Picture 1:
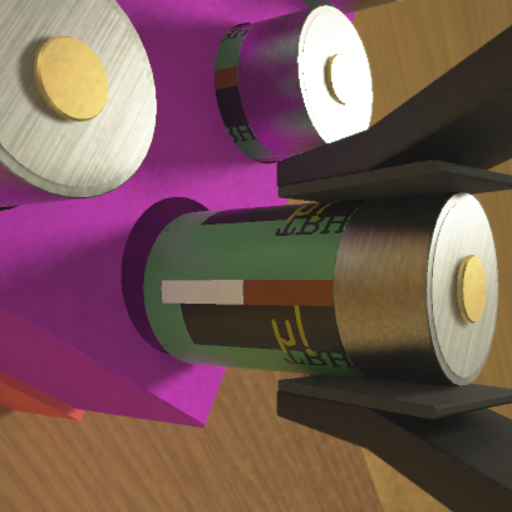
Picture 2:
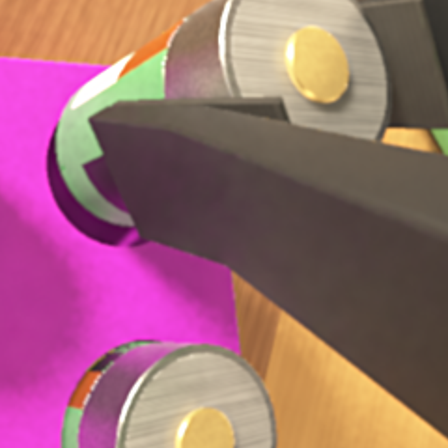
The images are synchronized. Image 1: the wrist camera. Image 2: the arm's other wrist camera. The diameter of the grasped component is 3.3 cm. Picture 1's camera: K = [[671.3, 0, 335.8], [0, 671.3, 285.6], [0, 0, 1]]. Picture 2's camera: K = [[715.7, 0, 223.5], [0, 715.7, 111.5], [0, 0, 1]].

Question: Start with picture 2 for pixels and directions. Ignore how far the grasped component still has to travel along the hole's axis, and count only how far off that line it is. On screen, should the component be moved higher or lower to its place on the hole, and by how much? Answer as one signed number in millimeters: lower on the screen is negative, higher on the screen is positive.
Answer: -3.1 mm

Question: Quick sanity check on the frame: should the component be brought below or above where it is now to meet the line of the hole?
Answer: Below

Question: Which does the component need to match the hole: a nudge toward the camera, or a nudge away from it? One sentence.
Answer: It needs a nudge toward the camera.

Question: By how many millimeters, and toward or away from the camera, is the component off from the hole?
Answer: 2.1 mm away from the camera.

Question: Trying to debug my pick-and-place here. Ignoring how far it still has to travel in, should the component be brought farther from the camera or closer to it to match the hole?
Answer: Closer
